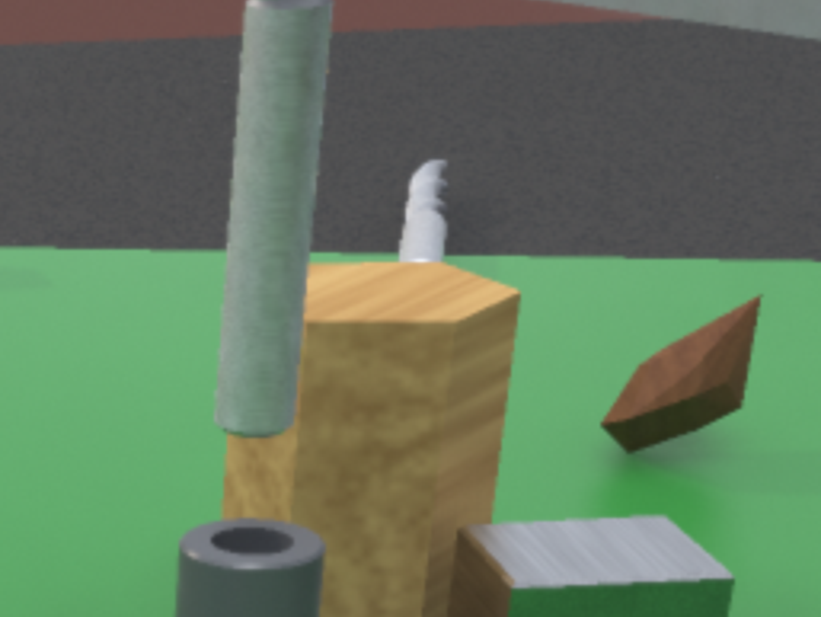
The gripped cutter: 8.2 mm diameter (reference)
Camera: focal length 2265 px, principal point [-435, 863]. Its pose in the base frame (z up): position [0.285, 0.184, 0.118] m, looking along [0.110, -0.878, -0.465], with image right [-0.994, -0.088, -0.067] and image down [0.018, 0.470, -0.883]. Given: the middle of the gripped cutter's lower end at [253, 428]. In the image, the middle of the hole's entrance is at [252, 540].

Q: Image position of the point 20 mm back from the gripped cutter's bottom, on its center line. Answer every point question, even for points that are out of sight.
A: [269, 239]
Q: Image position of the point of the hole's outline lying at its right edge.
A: [294, 542]
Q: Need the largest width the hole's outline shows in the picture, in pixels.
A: 84 px
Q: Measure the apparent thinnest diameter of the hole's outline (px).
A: 28 px
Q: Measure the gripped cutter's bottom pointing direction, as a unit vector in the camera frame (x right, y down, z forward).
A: [0.06, 0.88, 0.48]
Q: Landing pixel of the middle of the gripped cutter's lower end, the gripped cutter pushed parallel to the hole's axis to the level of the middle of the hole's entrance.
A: [246, 525]
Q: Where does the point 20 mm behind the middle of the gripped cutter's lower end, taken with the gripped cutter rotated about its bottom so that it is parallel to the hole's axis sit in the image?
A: [267, 238]
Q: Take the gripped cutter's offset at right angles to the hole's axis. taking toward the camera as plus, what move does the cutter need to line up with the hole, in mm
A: +4.9 mm
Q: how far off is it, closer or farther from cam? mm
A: farther, 4.9 mm
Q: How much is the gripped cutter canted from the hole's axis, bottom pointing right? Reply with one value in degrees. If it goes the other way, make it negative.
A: -0.4
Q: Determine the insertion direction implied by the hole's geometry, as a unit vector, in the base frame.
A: [0.00, 0.00, -1.00]
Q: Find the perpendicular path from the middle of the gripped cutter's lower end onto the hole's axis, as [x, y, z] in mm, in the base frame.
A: [0.2, 5.0, 0.0]
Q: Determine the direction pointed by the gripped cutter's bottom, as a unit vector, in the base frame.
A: [0.01, -0.01, -1.00]
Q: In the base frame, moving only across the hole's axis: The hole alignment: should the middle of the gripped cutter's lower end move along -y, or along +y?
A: +y
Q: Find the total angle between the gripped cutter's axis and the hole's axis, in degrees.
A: 0.7°
